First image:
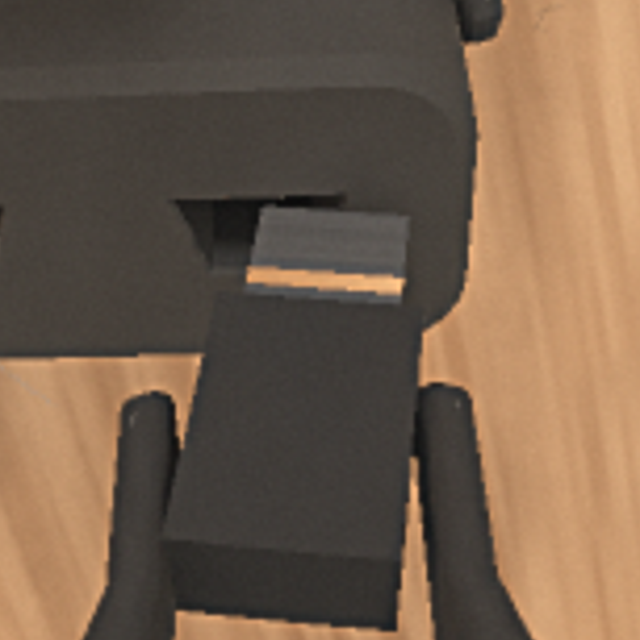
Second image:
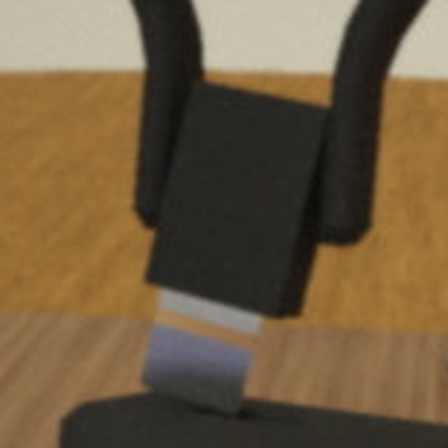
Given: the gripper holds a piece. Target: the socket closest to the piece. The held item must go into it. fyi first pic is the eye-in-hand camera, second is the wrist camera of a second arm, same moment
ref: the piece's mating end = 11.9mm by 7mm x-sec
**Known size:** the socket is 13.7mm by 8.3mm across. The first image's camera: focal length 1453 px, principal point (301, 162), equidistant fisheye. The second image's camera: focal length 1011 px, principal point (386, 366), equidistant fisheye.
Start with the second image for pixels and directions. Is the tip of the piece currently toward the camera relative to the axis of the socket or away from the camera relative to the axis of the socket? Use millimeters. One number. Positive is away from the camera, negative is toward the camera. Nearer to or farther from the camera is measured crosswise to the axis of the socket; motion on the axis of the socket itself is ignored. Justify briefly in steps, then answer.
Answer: The second image: leading end at (199, 397), socket at (251, 414)
The first image: leading end at (335, 240), socket at (261, 236)
Let g be the gap along the axis, d the offset away from the second image's camera, and s the offset to the right in the second image
s ≈ -5.9 mm
In the second image it looks 1.3 mm out along the axis: 0.99 g + 0.13 d = 1.3
In the first image it looks 0.4 mm out along the axis: 0.71 g + 0.65 d + 0.26 s = 0.4
Solving: g = 1.1 mm, d = 1.8 mm
So: 1.8
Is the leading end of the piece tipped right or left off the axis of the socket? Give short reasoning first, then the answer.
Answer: Leading end at (199, 397)
30 mm back along its center line: (265, 133)
If it were straight, that would be at (228, 129)
The difference has a component of 36.5 px right
At about 9.08 px/mm, that's 36.5 / 9.08 = 4.0 mm
Its rear end leans asin(4.0 / 30) = 8° that way, so its leading end points left
So: Left
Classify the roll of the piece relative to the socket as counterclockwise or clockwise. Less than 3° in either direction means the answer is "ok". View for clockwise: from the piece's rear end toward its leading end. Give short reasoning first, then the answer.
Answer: Across its leading end, its midline runs from (156, 384) to (245, 411)
Matched to the socket, that would run from (155, 384) to (245, 411)
So it's rolled about 0°
So: ok
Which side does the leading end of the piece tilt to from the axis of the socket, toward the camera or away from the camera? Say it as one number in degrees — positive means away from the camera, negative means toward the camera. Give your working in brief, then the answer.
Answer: If it were straight, the piece would be seen about 83° from end-on
It's seen about 79° from end-on
Its rear end leans 83 - 79 = 4° toward the camera, so its leading end points away from the camera
So: 4
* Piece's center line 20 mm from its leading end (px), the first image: (306, 429)
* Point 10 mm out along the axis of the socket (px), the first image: (262, 326)
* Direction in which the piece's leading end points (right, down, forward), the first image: [0.12, -0.66, 0.75]
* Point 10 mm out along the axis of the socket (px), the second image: (261, 324)
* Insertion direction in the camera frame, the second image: [-0.11, 0.99, 0.07]
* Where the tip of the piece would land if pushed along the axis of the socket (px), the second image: (198, 407)
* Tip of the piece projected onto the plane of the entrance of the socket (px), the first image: (335, 230)
